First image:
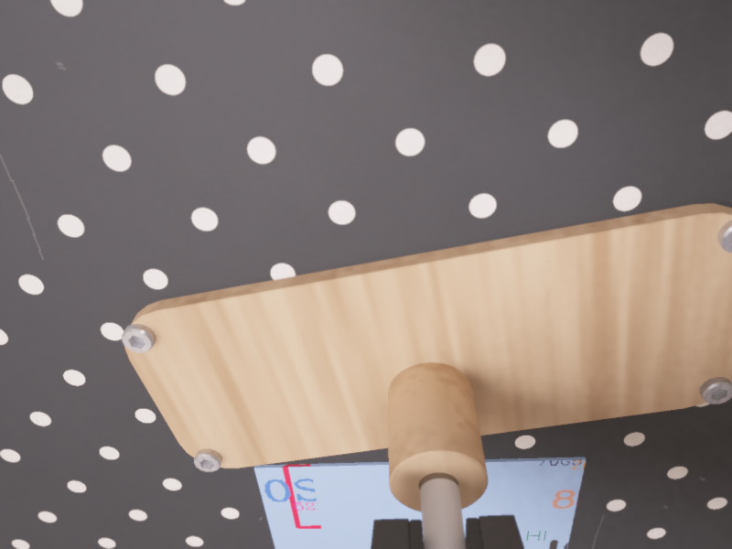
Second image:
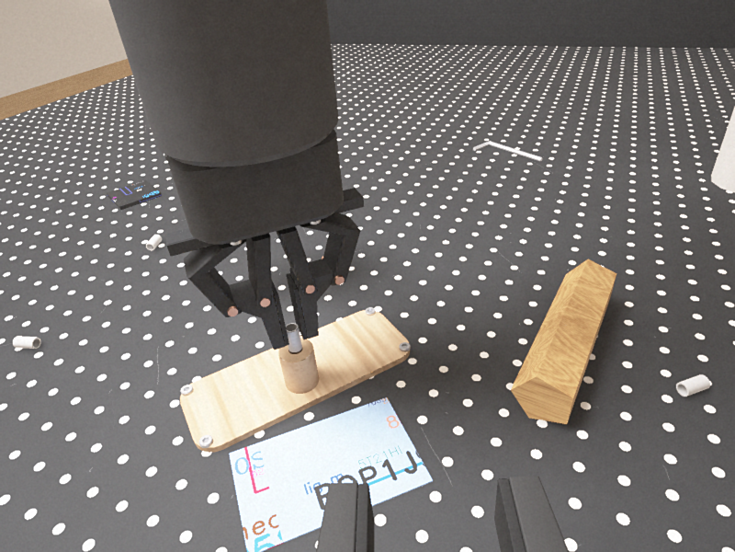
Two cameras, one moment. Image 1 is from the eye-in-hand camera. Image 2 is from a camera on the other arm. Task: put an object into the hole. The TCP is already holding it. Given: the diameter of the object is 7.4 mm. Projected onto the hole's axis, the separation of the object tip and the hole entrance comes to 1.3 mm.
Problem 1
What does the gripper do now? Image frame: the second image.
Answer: It's lined up and straight, so slide it straight in.
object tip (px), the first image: (439, 490)
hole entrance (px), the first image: (438, 485)
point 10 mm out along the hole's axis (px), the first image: (442, 532)
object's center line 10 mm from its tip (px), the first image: (444, 539)
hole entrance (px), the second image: (295, 349)
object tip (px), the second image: (295, 347)
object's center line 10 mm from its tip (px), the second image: (292, 333)
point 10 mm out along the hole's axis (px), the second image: (292, 335)
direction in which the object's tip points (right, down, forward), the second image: [0.07, 0.81, 0.58]
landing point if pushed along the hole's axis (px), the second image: (295, 349)
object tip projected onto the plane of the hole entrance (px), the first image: (439, 485)
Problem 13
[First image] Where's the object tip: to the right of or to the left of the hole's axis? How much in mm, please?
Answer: right, 0.1 mm
